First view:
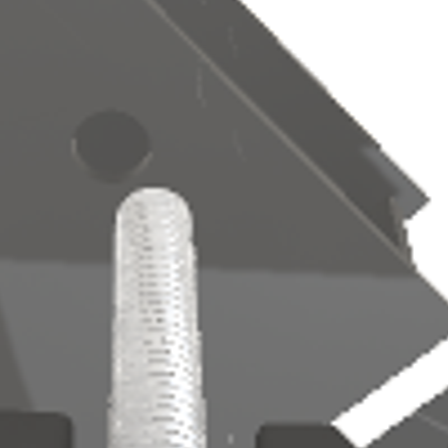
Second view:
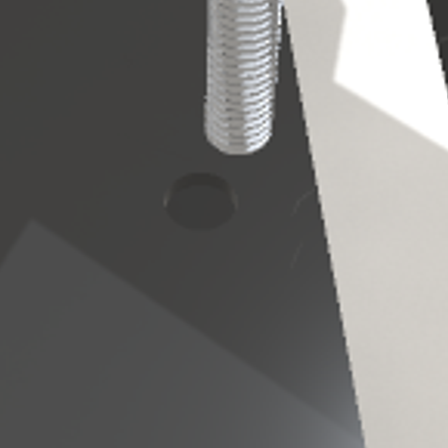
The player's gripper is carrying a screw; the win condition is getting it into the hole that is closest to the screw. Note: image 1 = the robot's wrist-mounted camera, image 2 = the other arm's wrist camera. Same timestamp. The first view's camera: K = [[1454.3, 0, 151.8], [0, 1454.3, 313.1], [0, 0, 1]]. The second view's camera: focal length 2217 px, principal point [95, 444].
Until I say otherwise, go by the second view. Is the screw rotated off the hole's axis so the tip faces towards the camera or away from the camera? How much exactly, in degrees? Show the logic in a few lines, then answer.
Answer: Tip at [238, 129]
20 mm back along its center line: [244, 19]
If it were straight, that would be at [242, 12]
The difference has a component of 6.7 px towards the camera
At about 6.94 px/mm, that's 6.7 / 6.94 = 1.0 mm
Its tail end leans asin(1.0 / 20) = 3° that way, so its tip points away from the camera
=> 3° away
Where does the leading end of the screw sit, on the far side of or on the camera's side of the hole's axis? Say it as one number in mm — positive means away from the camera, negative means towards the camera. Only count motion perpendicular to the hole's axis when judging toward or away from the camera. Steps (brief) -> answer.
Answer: The second view: tip at [238, 129], hole at [200, 201]
The first view: tip at [153, 219], hole at [111, 147]
Let g be the gap along the axis, d the offset away from the second view's camera, and s the offset to the right in the second view
s ≈ 4.4 mm
In the second view it looks 8.4 mm out along the axis: 0.61 g + 0.8 d - 0.01 s = 8.4
In the first view it looks 6.7 mm out along the axis: 0.42 g - 0.65 d - 0.63 s = 6.7
Solving: g = 17.8 mm, d = -3.0 mm
=> -3.0
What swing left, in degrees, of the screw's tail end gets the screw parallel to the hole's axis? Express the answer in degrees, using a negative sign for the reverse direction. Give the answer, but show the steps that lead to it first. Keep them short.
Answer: Tip at [238, 129]
20 mm back along its center line: [244, 19]
If it were straight, that would be at [242, 12]
The difference has a component of 2.5 px right
At about 9.18 px/mm, that's 2.5 / 9.18 = 0.3 mm
Its tail end leans asin(0.3 / 20) = 1° that way, so its tip points left
=> 1
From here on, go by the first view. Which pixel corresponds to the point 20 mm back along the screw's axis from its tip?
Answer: [155, 325]
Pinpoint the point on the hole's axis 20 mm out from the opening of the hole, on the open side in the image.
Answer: [100, 228]
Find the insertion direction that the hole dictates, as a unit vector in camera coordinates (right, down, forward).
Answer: [0.03, -0.51, 0.86]
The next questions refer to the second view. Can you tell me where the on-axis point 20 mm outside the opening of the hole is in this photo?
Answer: [201, 97]
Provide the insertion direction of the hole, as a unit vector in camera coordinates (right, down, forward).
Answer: [0.04, 0.52, 0.86]
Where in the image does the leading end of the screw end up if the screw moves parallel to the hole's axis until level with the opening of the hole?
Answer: [235, 222]
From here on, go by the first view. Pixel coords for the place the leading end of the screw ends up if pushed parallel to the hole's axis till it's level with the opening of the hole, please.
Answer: [158, 147]
